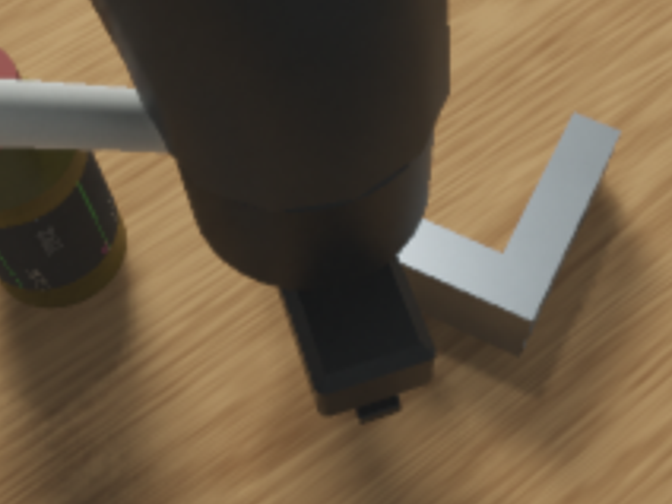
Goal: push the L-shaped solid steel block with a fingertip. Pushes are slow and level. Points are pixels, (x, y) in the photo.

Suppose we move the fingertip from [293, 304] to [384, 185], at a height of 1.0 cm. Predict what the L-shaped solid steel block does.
It slides, and turns clockwise by about 30° (seen from above).
